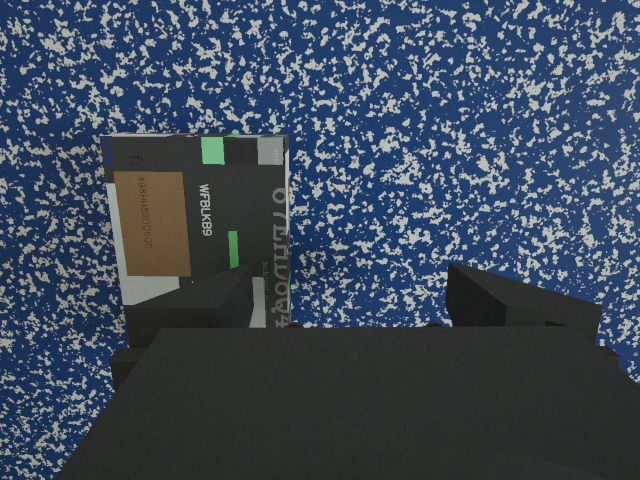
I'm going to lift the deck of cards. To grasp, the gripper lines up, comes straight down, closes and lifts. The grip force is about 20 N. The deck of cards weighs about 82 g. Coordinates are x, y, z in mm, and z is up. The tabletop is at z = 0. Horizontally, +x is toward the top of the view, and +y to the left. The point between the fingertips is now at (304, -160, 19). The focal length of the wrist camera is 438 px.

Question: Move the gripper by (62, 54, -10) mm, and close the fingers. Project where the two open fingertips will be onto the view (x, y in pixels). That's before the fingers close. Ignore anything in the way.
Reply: (98, 113) and (302, 111)

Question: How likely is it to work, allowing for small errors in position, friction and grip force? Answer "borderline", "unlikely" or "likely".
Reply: borderline

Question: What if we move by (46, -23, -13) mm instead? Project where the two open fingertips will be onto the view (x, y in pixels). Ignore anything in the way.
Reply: (314, 159) and (511, 157)

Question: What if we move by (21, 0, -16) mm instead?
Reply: (256, 221) and (440, 219)
